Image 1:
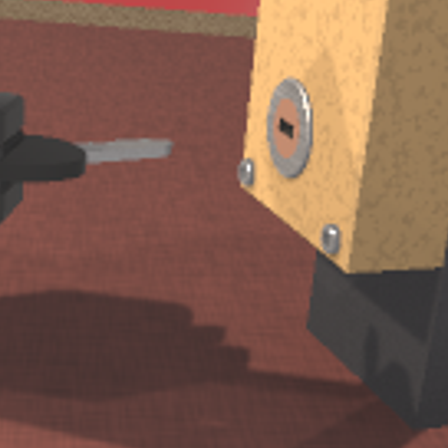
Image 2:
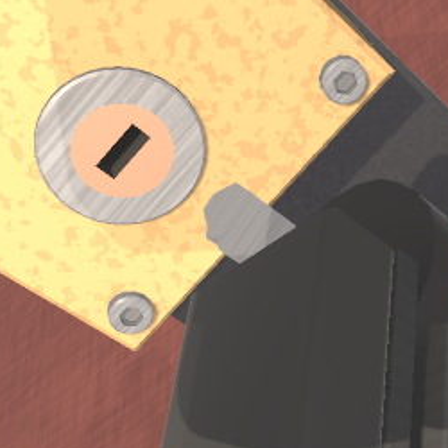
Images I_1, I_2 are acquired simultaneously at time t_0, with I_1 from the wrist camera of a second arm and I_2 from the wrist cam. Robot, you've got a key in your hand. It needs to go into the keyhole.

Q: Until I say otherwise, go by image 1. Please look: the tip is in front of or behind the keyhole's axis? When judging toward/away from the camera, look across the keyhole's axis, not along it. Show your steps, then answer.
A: Image 1: tip at x=169, y=146, keyhole at x=286, y=128
Image 2: tip at x=216, y=207, keyhole at x=123, y=151
Let g be the gap along the axis, d the offset away from image 1's camera, and s the offset downward in image 1
s ≈ 3.2 mm
In image 1 it looks 23.6 mm out along the axis: 0.9 g + 0.43 d = 23.6
In image 2 it looks 7.6 mm across the axis (right is positive): -0.59 d + 0.81 s = 7.6
Solving: g = 30.3 mm, d = -8.5 mm
=> In front
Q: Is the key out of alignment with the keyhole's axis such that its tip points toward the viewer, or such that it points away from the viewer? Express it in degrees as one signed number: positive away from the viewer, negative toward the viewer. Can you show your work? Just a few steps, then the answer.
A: If it were straight, the key would be seen about 69° from end-on
It's seen about 57° from end-on
Its tail end leans 69 - 57 = 12° toward the viewer, so its tip points away from the viewer
=> 12
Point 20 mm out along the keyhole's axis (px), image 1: x=200, y=129
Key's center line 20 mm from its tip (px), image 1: x=82, y=153
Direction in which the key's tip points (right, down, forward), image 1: [0.81, -0.20, 0.56]
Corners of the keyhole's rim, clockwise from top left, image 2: x=132, y=123, x=150, y=137, x=114, y=179, x=95, y=166
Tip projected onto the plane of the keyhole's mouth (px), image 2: x=173, y=101
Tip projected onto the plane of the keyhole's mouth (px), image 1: x=304, y=143
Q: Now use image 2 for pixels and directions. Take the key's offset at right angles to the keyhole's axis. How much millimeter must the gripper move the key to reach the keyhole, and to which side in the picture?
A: 7.9 mm to the left
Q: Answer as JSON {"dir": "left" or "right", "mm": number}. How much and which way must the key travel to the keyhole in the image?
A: {"dir": "left", "mm": 7.9}
